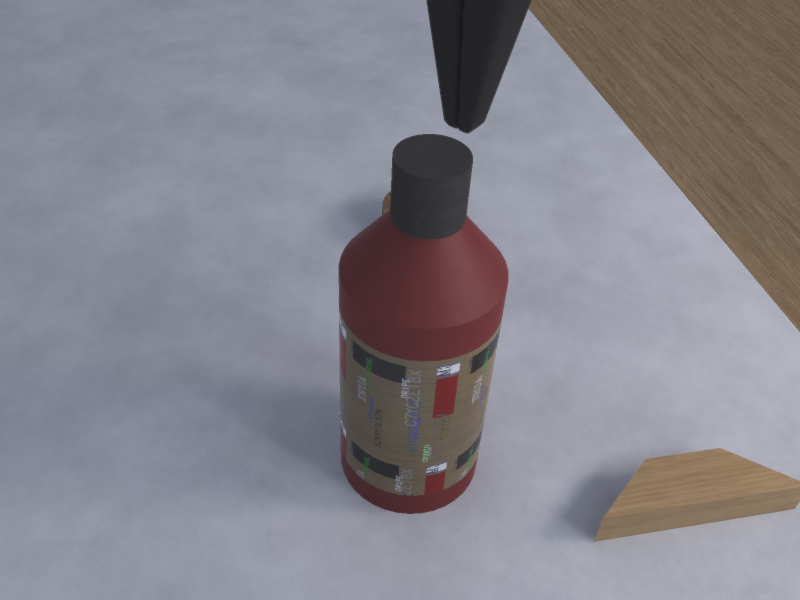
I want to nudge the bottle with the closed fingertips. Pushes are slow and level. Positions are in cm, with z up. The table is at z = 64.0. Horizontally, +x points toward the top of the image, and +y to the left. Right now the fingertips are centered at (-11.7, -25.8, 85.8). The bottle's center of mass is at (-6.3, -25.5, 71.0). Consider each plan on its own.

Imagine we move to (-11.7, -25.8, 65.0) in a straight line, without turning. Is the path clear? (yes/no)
no

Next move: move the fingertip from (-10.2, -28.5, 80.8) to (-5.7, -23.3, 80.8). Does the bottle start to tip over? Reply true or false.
true

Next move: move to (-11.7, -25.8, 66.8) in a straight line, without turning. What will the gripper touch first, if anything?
The bottle

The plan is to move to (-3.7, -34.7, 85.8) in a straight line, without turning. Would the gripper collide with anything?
No.
